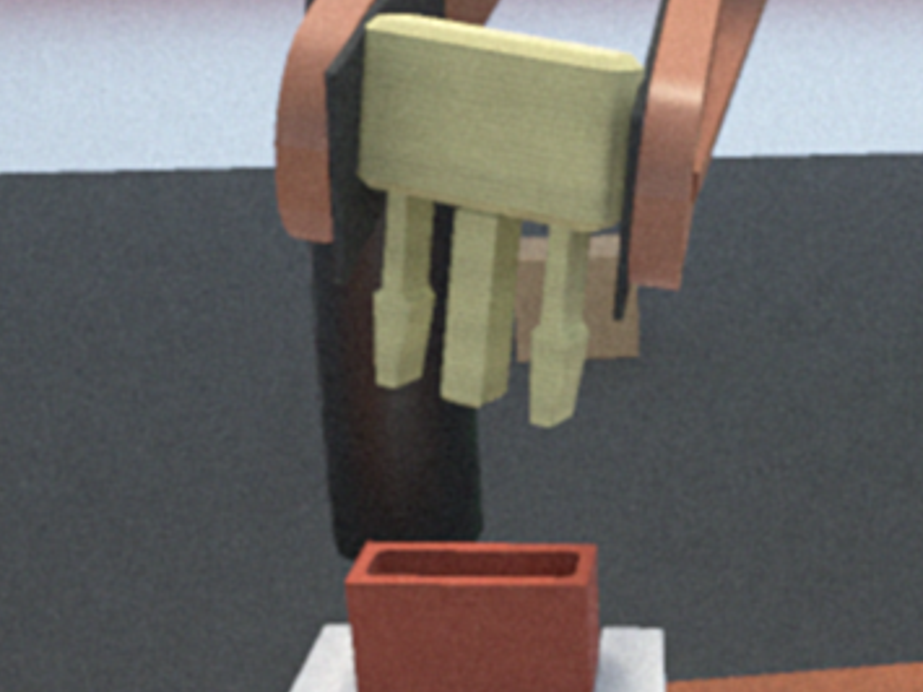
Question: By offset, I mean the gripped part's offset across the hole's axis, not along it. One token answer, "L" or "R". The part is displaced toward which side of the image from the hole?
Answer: R
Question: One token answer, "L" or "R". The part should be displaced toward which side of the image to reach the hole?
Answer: L
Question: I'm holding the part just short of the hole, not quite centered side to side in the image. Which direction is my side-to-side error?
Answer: Rightward.
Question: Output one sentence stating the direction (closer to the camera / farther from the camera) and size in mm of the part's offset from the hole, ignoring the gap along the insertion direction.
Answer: The part is 7.6 mm closer to the camera.
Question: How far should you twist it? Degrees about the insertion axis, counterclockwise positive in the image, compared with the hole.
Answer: +19
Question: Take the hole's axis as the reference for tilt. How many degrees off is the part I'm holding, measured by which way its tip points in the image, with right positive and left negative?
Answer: -8°
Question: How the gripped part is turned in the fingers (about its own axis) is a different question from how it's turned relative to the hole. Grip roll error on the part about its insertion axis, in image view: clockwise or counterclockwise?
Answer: clockwise
